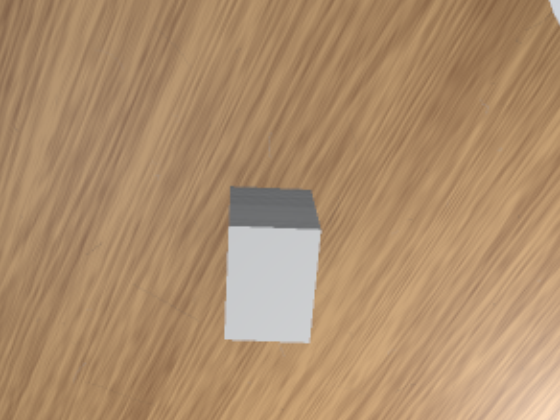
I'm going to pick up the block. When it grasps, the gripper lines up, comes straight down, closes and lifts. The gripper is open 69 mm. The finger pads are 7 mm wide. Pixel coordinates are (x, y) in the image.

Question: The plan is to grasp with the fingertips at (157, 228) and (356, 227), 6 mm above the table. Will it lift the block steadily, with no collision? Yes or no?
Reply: Yes
